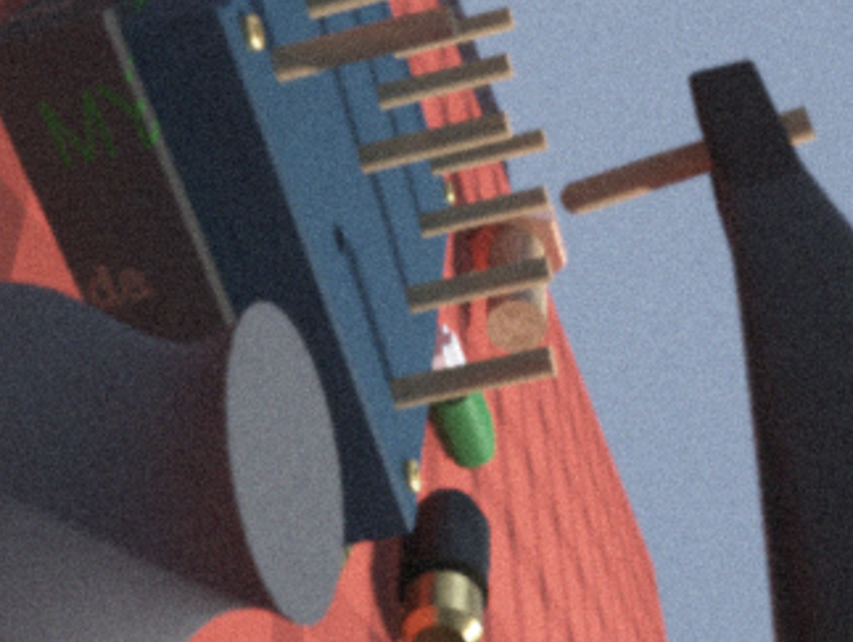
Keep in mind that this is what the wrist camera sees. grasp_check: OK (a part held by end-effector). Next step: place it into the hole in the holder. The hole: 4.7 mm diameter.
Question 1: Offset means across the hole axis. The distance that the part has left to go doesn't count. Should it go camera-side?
No.
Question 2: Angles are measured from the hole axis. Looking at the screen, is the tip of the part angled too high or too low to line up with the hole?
Too low
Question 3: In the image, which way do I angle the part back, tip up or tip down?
Tip up
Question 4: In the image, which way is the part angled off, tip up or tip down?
Tip down
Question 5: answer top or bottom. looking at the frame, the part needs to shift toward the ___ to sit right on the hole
top
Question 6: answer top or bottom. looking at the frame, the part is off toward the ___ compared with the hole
bottom
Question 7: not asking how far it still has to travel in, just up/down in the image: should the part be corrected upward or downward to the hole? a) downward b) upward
b
